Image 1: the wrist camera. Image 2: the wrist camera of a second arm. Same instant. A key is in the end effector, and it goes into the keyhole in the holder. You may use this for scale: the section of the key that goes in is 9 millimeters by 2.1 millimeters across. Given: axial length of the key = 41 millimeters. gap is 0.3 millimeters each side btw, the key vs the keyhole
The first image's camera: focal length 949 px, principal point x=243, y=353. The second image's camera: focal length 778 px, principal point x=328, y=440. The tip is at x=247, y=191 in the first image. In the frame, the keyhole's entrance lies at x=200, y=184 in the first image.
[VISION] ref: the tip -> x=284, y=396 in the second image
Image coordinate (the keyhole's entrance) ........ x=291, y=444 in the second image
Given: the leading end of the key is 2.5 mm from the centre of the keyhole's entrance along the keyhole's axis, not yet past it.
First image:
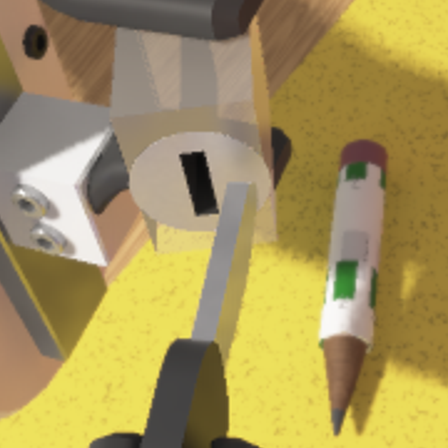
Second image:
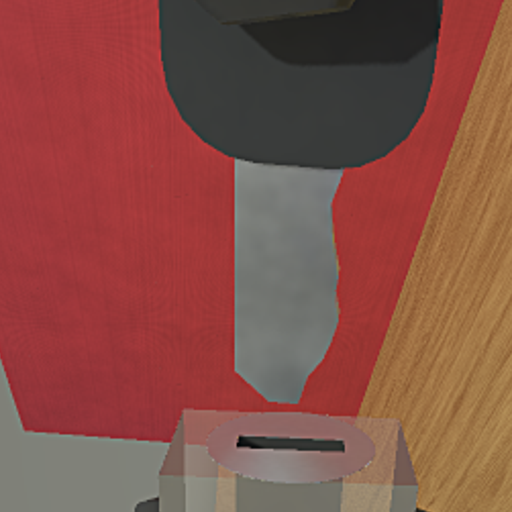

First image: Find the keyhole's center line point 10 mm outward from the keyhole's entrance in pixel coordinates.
x=199, y=257

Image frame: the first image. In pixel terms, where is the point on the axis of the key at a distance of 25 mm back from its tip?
x=200, y=401

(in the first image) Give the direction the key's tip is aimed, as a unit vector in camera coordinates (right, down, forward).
[0.17, -0.84, 0.52]

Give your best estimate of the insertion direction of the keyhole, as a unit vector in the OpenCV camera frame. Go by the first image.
[-0.03, -0.83, 0.56]

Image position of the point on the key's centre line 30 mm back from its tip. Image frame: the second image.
x=299, y=40

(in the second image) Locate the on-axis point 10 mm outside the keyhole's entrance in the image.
x=295, y=335

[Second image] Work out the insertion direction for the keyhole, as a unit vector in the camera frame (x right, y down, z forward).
[-0.06, 0.91, 0.41]

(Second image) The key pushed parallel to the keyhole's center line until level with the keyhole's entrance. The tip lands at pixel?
x=283, y=421

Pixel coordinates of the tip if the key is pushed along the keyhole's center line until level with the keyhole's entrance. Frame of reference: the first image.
x=246, y=173

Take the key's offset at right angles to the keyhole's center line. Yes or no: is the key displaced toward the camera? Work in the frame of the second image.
No

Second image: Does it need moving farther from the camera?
No.

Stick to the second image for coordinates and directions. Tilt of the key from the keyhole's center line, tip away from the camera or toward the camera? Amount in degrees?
Away, 11.3°

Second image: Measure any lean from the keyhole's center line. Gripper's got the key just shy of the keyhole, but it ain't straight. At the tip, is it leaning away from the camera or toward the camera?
Away

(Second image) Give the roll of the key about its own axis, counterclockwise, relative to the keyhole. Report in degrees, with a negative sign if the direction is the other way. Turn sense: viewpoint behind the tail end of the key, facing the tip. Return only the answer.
-3.4

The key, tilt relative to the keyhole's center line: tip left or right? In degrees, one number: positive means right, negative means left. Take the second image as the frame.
-0.3
